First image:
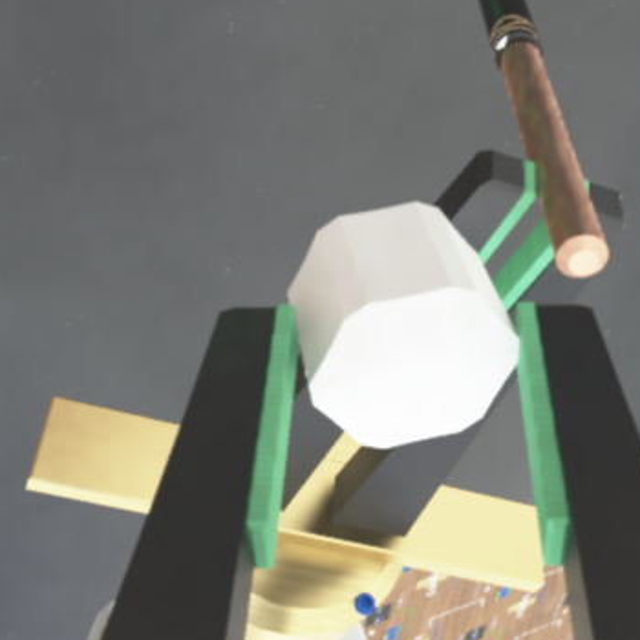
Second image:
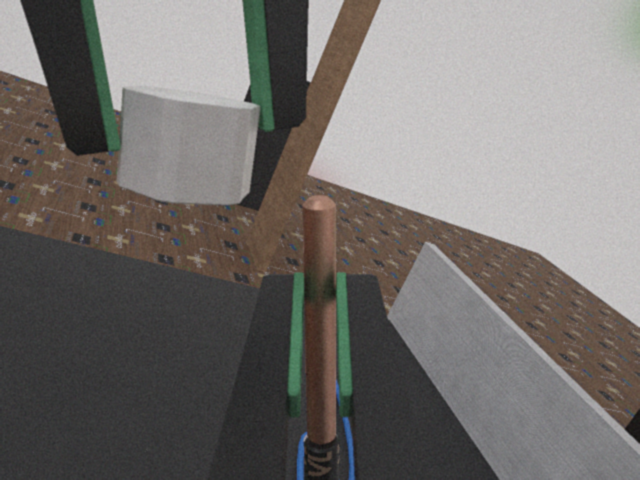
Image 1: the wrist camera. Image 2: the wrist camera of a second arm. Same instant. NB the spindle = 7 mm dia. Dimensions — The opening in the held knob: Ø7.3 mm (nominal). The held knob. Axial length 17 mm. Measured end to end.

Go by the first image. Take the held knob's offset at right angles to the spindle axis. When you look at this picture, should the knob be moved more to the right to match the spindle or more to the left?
right
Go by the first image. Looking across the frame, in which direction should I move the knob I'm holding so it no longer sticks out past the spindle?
To the right.
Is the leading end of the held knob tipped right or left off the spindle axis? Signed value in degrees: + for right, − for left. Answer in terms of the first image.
-10
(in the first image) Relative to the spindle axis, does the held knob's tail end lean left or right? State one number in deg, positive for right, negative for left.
+10
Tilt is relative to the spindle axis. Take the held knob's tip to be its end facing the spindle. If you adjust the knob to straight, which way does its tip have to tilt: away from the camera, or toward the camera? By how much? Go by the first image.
Away from the camera, 2 degrees
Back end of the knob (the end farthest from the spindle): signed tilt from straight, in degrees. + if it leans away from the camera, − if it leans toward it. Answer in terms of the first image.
2°
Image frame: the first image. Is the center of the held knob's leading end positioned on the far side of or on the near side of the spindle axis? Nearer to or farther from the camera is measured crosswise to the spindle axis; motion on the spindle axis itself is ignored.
near side
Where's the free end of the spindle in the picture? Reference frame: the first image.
[584, 263]
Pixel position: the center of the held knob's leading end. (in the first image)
[384, 280]
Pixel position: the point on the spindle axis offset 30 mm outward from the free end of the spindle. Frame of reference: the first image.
[636, 430]
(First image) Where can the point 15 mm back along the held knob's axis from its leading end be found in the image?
[412, 359]
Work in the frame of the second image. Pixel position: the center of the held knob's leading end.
[185, 188]
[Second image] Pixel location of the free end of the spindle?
[319, 198]
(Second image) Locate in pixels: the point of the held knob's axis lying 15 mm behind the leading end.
[193, 108]
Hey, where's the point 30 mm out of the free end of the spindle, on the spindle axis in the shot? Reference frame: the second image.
[317, 44]
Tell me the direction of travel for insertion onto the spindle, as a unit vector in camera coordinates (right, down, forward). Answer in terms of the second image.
[0.01, 0.94, 0.35]
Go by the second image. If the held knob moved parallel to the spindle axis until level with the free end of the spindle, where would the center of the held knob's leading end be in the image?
[187, 211]
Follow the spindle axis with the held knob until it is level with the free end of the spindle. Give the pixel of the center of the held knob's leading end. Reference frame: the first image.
[382, 259]
